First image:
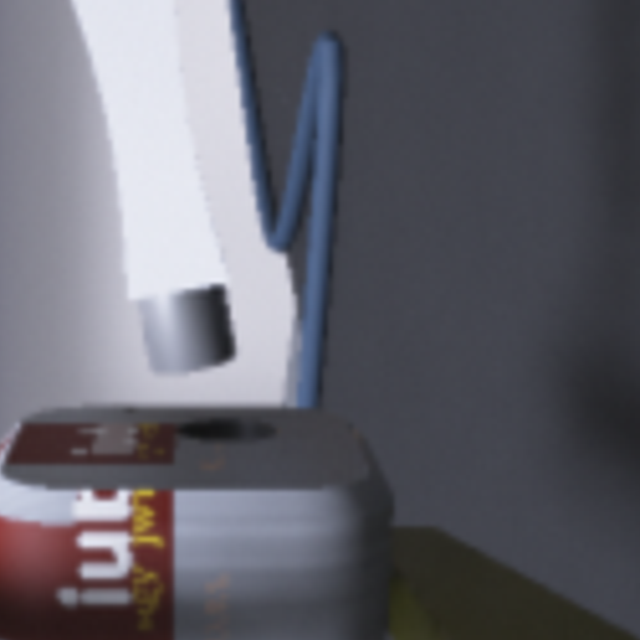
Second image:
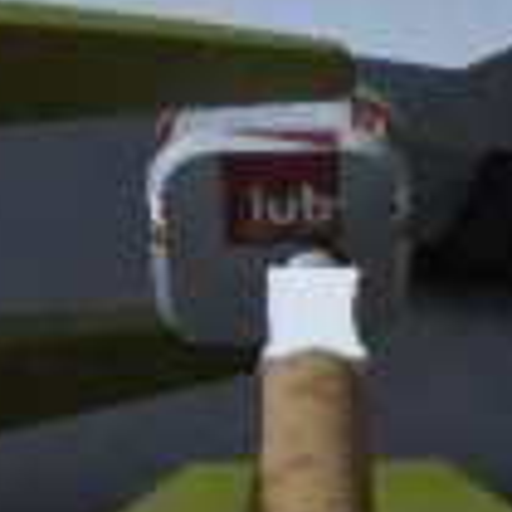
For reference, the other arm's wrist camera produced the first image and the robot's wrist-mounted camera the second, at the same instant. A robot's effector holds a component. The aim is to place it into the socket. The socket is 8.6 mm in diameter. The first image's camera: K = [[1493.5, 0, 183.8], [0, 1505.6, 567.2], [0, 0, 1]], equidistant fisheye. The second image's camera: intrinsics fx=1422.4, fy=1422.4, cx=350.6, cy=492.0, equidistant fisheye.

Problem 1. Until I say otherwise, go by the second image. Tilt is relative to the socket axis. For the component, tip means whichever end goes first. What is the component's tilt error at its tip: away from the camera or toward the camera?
The tip is off by 10° away from the camera.
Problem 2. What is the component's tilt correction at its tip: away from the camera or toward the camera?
The tip needs 10° toward the camera.
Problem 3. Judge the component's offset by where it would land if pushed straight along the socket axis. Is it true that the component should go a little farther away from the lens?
Yes
